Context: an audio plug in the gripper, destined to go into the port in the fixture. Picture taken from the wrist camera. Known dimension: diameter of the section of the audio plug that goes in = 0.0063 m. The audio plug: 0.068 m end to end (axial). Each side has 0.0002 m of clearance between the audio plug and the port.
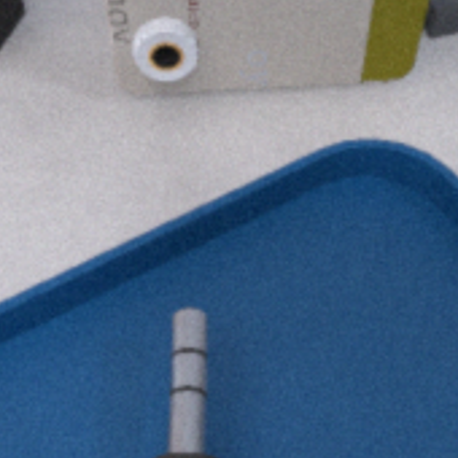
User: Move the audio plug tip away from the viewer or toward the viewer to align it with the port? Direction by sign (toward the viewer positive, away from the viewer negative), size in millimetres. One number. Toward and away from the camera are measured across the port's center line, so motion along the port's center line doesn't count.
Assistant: -0.8
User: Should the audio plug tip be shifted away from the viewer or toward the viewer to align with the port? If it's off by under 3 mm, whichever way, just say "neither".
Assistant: neither
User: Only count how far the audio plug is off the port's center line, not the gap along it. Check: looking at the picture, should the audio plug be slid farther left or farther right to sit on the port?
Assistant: Farther left
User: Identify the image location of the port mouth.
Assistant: (166,57)
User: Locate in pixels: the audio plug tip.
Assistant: (190,314)
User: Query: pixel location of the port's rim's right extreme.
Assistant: (180,56)
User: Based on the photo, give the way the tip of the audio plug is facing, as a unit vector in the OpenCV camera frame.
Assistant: [-0.01, -0.84, 0.54]
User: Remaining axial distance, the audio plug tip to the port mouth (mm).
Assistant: 71.5 mm
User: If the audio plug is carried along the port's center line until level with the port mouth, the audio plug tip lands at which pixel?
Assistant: (178,53)
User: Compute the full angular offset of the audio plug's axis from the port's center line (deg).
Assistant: 3.5 deg
